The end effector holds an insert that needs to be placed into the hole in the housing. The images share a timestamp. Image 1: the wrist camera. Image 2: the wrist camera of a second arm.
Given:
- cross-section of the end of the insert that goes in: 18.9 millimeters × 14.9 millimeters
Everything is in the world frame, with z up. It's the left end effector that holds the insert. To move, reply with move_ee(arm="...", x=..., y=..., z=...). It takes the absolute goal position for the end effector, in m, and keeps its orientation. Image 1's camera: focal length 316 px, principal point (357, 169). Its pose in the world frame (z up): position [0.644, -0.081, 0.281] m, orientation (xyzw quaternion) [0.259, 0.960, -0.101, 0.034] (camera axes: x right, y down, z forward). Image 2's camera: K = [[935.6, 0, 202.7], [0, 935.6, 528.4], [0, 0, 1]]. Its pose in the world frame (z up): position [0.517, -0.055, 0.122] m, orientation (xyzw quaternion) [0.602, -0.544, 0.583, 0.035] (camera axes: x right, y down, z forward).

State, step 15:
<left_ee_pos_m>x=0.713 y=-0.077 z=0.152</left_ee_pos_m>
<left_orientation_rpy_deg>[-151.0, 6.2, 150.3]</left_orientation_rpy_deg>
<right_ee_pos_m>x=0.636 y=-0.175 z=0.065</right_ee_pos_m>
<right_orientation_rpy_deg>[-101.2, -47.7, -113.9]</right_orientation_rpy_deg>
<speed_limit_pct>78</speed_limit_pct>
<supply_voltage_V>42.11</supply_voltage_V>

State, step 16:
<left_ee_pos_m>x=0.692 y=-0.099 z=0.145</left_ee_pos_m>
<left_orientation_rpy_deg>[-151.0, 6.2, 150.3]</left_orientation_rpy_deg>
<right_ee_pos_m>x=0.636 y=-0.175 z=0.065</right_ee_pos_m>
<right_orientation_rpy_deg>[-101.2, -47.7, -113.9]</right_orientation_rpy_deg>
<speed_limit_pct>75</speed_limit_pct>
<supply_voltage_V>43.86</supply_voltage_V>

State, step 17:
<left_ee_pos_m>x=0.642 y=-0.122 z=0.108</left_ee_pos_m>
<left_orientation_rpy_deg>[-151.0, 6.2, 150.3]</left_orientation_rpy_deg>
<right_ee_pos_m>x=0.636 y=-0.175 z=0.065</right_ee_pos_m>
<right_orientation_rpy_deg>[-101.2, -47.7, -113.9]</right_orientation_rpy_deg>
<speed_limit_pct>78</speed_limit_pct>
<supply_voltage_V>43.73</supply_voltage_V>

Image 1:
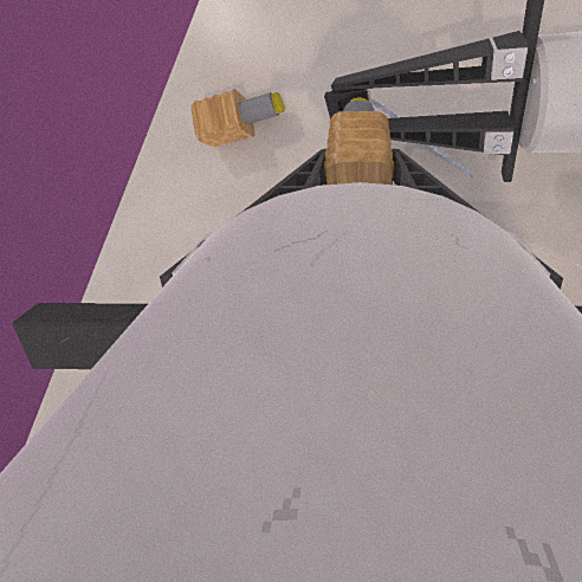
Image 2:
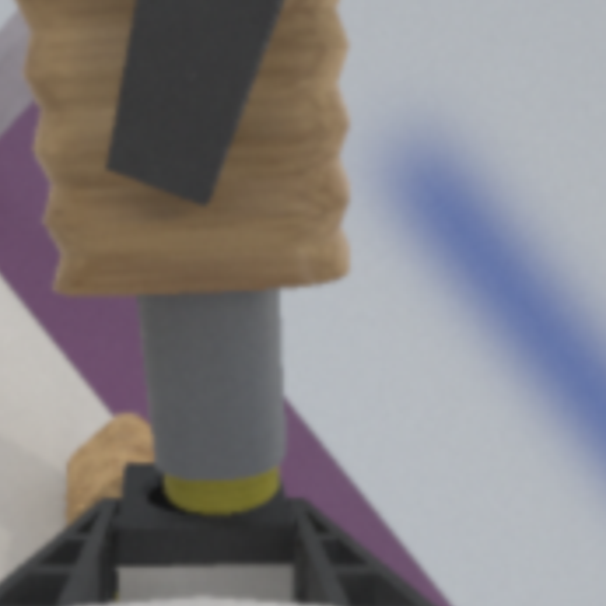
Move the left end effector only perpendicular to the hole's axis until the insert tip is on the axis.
move_ee(arm="left", x=0.650, y=-0.123, z=0.105)
